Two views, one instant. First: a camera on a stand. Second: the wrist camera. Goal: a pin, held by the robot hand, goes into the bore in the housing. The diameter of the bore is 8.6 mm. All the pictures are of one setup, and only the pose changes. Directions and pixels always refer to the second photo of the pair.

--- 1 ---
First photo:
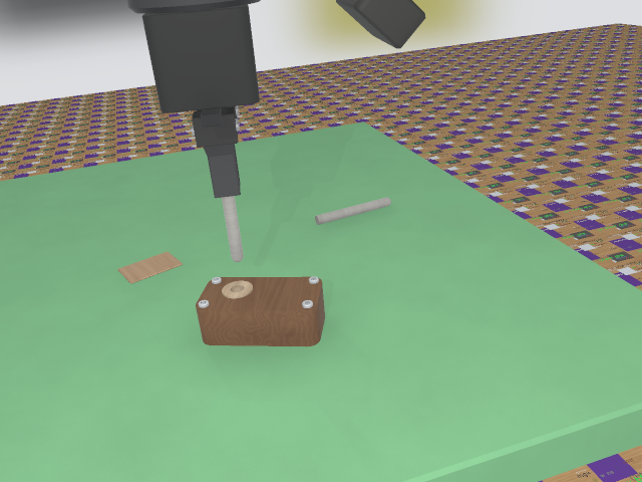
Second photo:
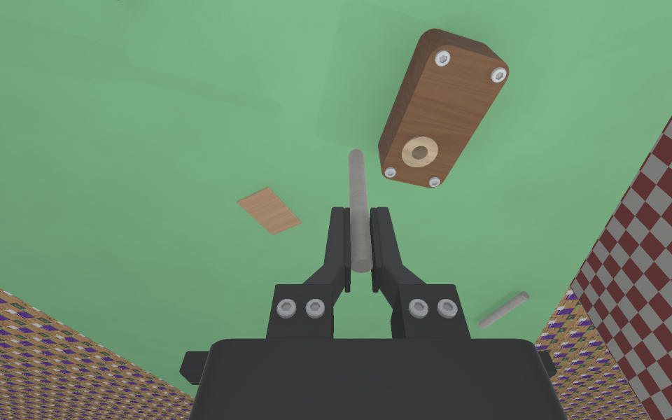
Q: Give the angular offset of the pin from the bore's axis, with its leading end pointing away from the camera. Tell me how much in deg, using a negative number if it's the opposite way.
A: 0
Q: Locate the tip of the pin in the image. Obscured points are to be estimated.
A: (355, 152)
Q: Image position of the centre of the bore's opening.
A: (419, 152)

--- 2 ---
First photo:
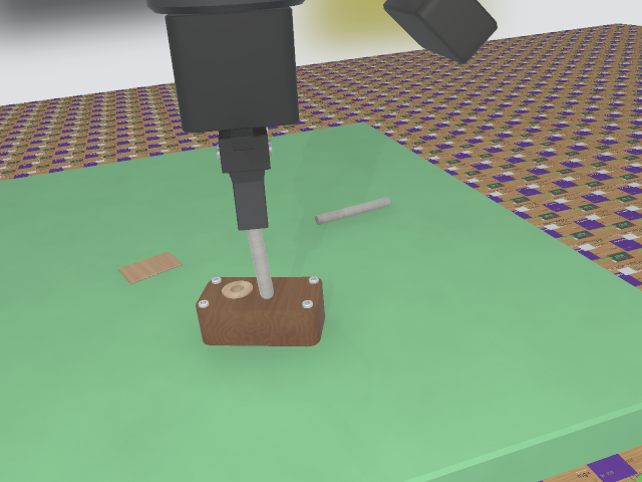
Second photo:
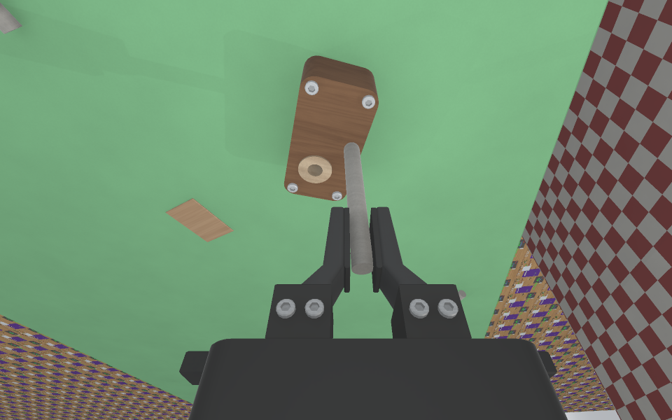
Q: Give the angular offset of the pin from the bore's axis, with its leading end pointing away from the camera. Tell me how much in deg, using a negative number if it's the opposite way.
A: -3
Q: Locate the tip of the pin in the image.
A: (351, 145)
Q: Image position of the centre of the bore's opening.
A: (315, 170)

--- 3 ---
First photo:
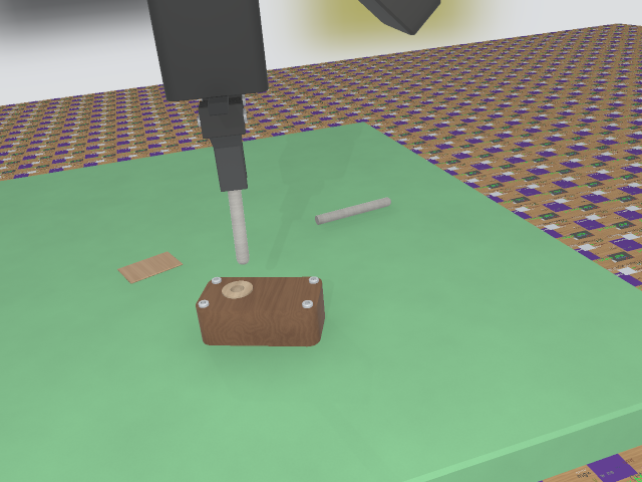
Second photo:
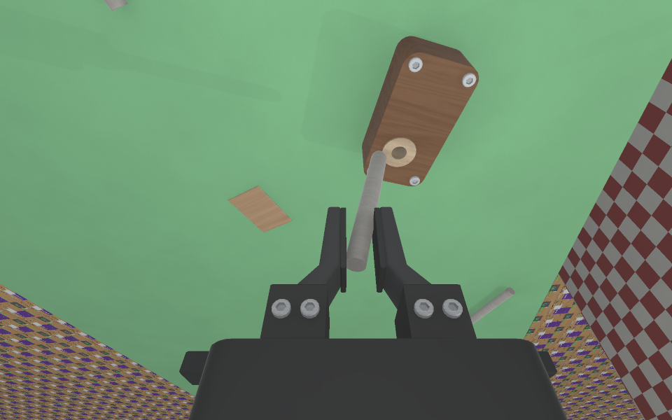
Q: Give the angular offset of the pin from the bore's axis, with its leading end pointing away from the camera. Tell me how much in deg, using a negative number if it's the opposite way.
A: 4
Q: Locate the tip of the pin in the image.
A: (379, 154)
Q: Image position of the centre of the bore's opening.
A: (399, 153)

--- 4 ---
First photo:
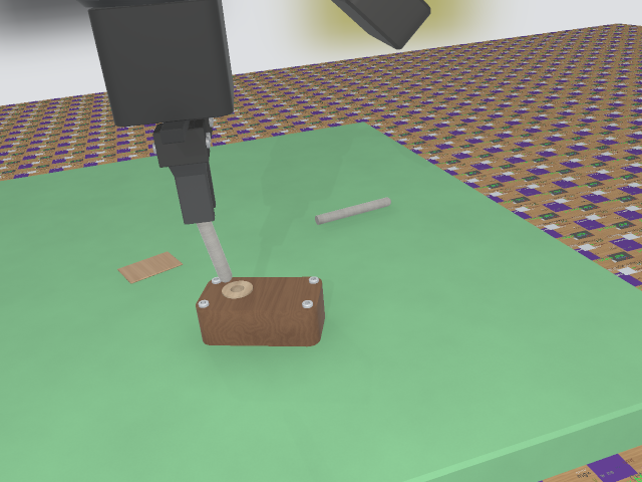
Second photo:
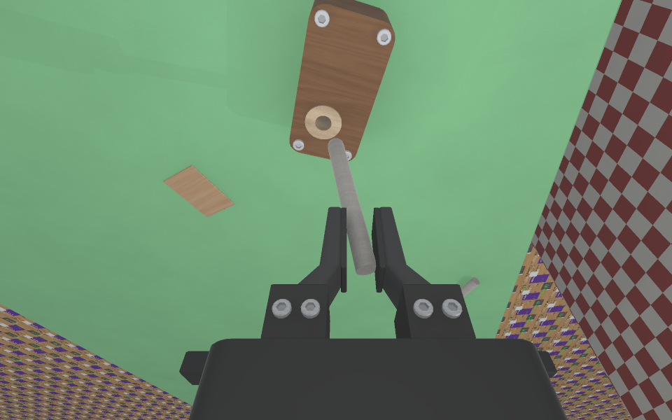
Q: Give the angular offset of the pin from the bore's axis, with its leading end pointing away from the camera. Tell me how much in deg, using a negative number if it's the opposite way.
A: -8
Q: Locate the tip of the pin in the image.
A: (334, 141)
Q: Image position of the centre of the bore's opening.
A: (323, 123)

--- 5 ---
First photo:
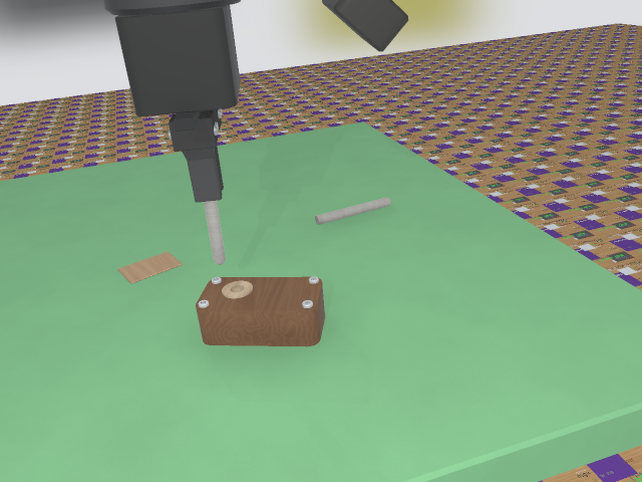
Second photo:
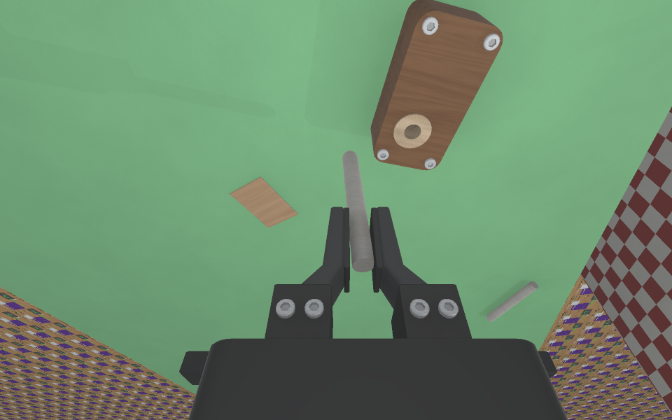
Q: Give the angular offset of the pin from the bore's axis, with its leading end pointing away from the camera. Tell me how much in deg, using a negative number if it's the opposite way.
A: 0
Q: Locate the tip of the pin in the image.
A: (349, 154)
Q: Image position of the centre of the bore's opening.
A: (412, 132)

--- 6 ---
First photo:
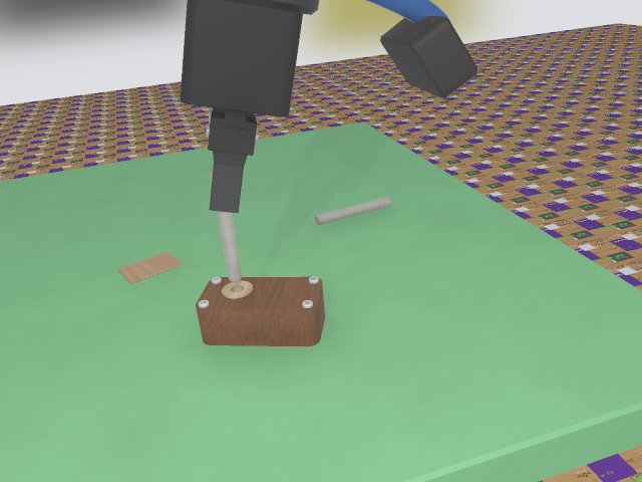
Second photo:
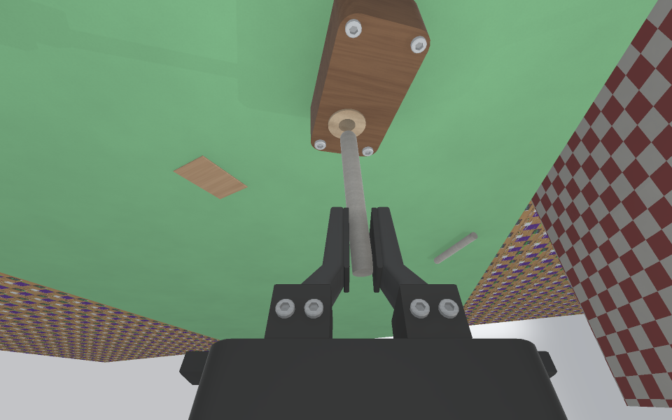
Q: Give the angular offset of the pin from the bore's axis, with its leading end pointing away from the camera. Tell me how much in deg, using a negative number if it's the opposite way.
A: 0
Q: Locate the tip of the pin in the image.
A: (347, 133)
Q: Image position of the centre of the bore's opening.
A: (347, 125)
